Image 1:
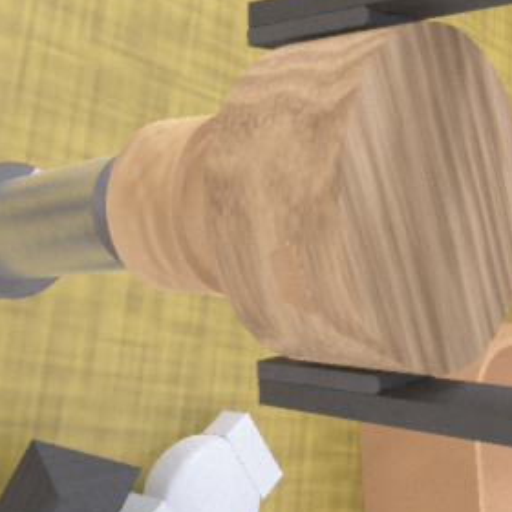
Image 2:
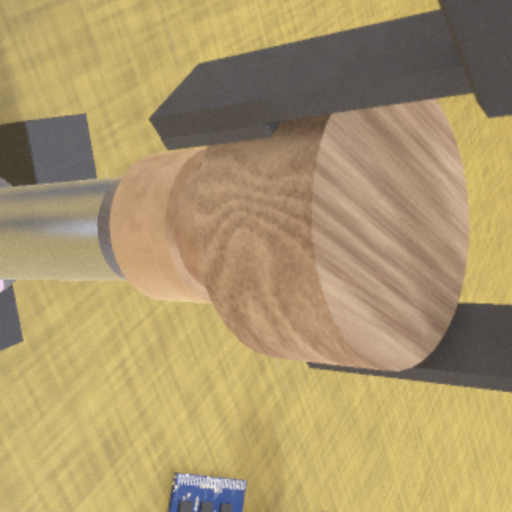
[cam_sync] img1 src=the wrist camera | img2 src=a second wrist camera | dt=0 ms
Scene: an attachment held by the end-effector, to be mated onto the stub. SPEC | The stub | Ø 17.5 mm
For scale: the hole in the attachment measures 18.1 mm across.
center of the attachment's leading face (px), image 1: (173, 205)
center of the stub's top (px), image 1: (143, 209)
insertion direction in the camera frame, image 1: [-0.68, 0.10, 0.73]
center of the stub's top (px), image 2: (134, 228)
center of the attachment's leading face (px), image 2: (166, 226)
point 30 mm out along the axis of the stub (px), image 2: (288, 222)
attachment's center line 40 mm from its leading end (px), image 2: (378, 219)
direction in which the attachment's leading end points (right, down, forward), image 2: [-0.75, 0.02, 0.66]
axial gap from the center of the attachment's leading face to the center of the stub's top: 0.7 cm
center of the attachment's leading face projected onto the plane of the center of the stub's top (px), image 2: (134, 227)
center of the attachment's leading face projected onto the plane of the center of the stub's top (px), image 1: (144, 210)

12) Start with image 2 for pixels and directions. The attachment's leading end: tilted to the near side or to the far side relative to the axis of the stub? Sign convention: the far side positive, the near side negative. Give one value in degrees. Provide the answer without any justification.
7

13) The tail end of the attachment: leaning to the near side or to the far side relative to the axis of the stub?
near side

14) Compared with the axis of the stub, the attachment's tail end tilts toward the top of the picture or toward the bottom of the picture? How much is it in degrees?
0°
